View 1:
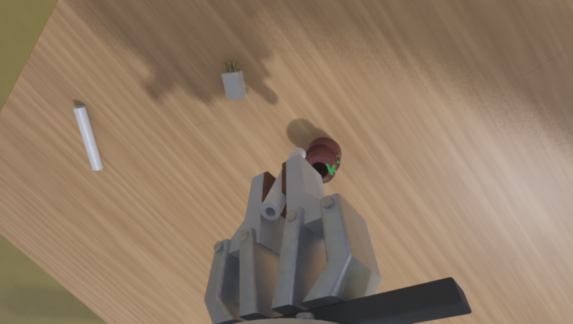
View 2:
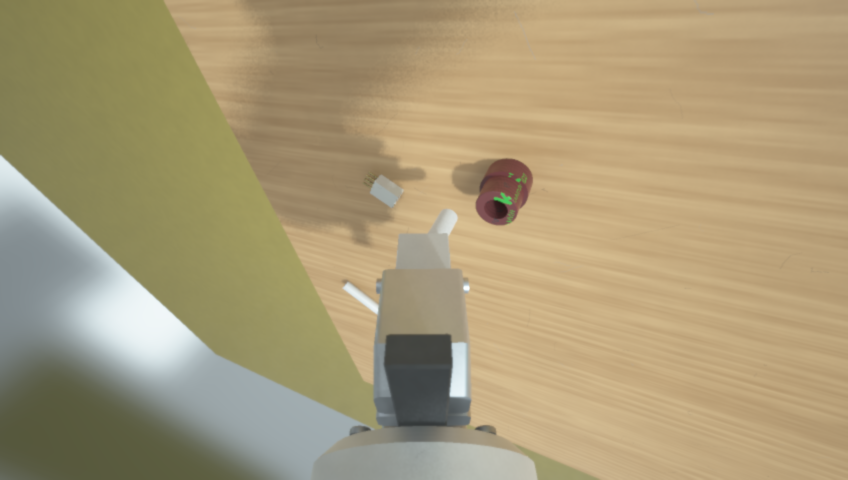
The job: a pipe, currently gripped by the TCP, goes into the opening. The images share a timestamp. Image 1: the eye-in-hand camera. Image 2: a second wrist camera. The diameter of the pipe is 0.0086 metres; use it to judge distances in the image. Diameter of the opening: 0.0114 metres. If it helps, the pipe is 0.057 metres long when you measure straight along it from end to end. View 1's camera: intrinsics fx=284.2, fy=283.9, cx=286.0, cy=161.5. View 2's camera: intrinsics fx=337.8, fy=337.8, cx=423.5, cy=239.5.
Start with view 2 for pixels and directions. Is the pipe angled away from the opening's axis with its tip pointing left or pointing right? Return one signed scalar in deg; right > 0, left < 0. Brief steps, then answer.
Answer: Tip at (448, 216)
10 mm back along its center line: (440, 229)
If it were straight, that would be at (440, 229)
The difference has a component of 0.0 px left
At about 2.24 px/mm, that's 0.0 / 2.24 = 0.0 mm
Its tail end leans asin(0.0 / 10) = 0° that way
So: 0
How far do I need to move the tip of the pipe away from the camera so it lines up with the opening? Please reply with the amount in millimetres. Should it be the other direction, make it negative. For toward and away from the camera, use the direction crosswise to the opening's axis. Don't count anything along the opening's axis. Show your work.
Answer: View 2: tip at (448, 216), opening at (495, 209)
View 1: tip at (298, 154), opening at (319, 170)
Let g be the gap along the axis, d the offset away from view 2's camera, and s the offset to the right in view 2
s ≈ -18.2 mm
In view 2 it looks 10.9 mm out along the axis: 0.65 g + 0.76 d + 0.07 s = 10.9
In view 1 it looks -14.1 mm across the axis (right is positive): -0.86 d + 0.51 s = -14.1
Solving: g = 12.2 mm, d = 5.6 mm
So: -5.6
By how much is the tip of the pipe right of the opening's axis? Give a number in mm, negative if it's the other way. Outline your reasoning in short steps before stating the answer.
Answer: Tip at (448, 216), opening at (495, 209)
Gap along the axis ≈ 12.1 mm
Pushed straight in, it lands at (457, 200)
Its miss has a component of 38.2 px left
Scale that way ≈ 2.1 px/mm
Offset = 38.2 / 2.1 = 18.2 mm
So: -18.2
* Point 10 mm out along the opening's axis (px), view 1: (316, 177)
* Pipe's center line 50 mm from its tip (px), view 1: (274, 202)
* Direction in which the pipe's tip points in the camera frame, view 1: [0.24, -0.44, 0.87]
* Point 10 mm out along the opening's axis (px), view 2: (490, 223)
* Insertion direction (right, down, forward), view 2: [0.40, -0.66, 0.63]
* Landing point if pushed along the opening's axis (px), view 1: (302, 146)
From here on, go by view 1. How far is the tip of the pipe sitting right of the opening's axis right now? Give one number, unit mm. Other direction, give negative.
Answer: -15.1
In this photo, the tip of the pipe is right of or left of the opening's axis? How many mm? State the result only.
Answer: Left, 15.1 mm
